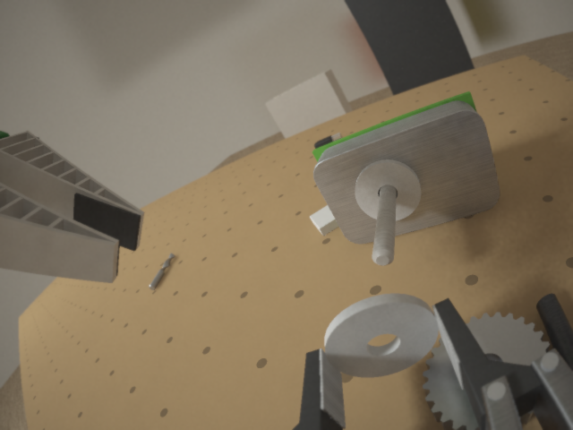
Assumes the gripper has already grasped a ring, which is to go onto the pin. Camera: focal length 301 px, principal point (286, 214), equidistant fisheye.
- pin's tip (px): (382, 260)
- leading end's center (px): (380, 335)
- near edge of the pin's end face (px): (383, 255)
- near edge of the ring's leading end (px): (384, 293)
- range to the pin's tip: 13.1 cm
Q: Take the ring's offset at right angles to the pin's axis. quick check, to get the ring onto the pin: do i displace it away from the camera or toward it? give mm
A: toward the camera, 1.3 mm
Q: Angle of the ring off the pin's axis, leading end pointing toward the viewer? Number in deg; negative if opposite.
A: -8
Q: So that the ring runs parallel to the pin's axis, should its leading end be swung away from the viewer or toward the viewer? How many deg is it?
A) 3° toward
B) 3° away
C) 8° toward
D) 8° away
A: C
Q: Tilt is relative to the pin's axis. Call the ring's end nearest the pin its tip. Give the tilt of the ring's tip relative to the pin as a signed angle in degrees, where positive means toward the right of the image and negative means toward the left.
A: -16°
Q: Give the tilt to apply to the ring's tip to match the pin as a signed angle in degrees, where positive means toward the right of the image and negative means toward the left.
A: +16°
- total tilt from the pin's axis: 18°
